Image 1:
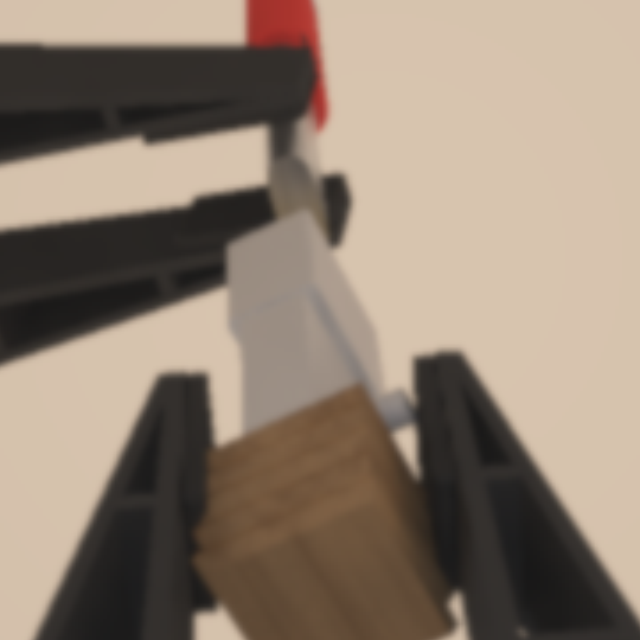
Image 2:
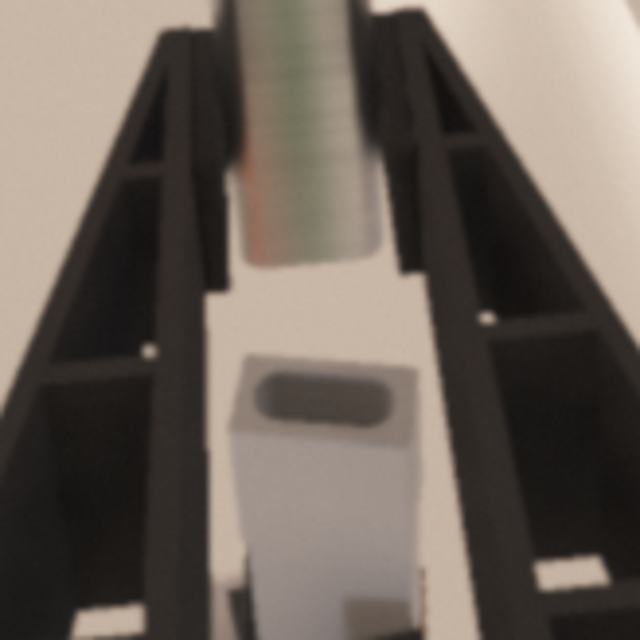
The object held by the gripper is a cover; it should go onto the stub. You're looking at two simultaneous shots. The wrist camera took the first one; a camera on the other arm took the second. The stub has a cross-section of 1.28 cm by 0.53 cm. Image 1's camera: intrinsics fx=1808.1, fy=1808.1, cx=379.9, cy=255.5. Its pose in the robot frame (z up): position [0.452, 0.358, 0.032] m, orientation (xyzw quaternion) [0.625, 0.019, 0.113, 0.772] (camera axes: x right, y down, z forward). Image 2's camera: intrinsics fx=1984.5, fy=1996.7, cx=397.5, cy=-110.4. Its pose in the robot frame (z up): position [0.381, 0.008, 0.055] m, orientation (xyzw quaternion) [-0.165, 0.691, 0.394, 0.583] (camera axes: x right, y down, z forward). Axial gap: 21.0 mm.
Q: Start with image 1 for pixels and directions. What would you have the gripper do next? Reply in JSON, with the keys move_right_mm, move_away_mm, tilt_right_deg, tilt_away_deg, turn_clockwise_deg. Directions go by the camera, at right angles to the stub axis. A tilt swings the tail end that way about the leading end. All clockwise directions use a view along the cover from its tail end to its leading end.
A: {"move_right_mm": 0.1, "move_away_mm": 0.0, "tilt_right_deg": 0, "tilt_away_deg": 0, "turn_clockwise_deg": 12}
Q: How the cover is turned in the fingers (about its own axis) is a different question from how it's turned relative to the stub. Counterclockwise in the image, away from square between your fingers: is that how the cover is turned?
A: Yes
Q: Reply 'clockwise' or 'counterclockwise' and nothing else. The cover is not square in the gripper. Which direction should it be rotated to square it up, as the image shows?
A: clockwise
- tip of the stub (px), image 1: (297, 206)
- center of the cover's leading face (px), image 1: (303, 290)
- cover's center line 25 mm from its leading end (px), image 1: (313, 415)
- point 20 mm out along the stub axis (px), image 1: (303, 285)
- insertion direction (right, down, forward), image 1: [-0.07, -0.44, 0.89]
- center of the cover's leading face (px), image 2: (324, 398)
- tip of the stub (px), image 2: (311, 241)
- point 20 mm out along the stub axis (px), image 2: (324, 390)
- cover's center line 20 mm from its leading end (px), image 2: (334, 527)
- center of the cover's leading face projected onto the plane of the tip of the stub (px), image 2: (311, 242)
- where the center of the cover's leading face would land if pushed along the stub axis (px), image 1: (296, 206)
